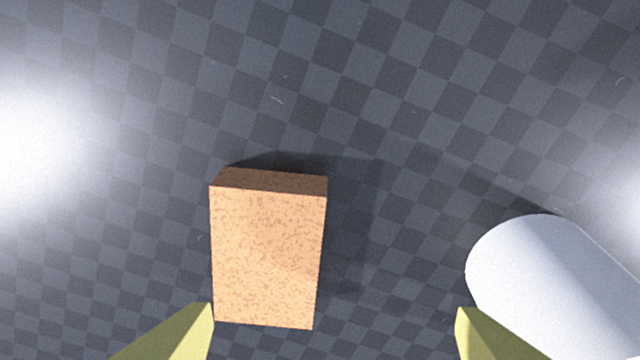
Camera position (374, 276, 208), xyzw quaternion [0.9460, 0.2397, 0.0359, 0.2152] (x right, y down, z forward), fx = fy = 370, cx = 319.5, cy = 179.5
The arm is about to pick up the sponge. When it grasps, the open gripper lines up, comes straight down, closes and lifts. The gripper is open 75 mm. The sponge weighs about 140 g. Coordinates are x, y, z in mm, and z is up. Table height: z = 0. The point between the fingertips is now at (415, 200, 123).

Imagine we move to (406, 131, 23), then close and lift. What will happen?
It's held firmly, and lifts cleanly.

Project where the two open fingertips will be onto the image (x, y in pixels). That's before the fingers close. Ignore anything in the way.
(206, 258) and (326, 260)

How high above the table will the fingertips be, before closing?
23 mm

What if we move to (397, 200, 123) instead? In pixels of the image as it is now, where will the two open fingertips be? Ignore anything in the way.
(155, 290) and (405, 295)

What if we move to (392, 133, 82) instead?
(142, 321) and (301, 325)
